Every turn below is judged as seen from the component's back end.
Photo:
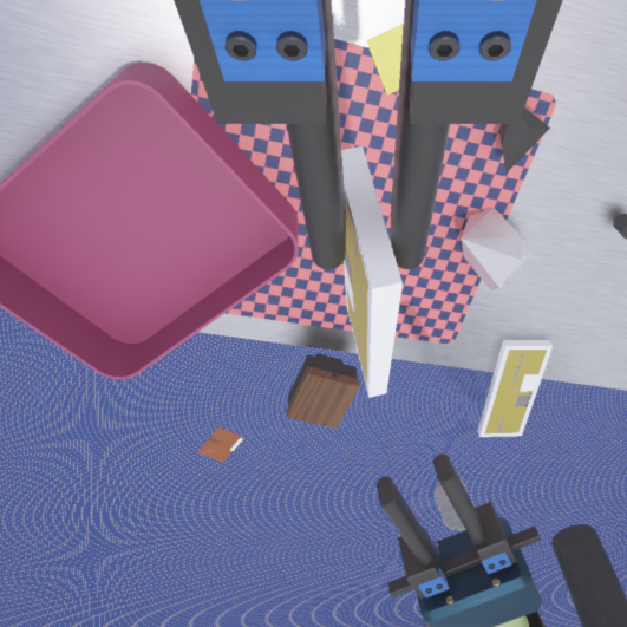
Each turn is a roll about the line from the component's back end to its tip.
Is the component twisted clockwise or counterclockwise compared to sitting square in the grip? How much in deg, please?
14 degrees counterclockwise
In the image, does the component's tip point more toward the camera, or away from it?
away
